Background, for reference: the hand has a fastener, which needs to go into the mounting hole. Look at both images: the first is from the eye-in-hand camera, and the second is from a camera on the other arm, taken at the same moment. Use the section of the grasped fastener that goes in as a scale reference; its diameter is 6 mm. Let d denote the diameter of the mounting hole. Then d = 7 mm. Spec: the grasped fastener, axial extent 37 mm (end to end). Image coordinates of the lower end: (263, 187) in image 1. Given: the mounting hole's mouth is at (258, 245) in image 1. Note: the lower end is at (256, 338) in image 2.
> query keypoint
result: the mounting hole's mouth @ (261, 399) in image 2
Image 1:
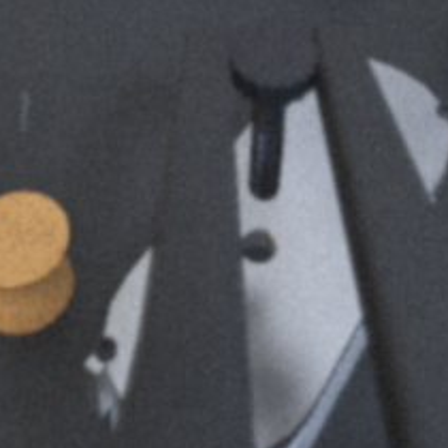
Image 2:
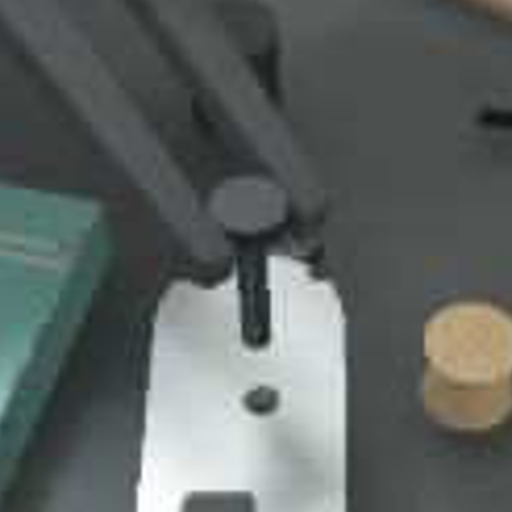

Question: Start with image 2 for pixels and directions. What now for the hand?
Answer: Tilt the fastener's top 3° towards the camera, pivoting on its lower end. Shift the fastener 1 mm towards the camera. Then slide it straight in.
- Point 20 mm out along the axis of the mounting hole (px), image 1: (264, 182)
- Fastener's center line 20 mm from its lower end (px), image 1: (269, 119)
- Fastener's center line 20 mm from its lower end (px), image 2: (252, 268)
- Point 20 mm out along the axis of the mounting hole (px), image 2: (258, 339)
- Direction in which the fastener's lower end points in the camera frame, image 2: [0.01, 0.69, 0.72]
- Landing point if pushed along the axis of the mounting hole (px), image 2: (260, 396)
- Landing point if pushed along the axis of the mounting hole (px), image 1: (257, 248)

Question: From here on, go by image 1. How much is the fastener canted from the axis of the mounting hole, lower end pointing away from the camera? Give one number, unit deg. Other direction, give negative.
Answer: 2

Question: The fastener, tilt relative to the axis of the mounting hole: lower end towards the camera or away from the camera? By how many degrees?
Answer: 2° away

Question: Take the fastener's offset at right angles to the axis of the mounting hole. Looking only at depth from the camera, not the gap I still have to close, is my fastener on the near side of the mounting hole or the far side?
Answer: It's on the near side.
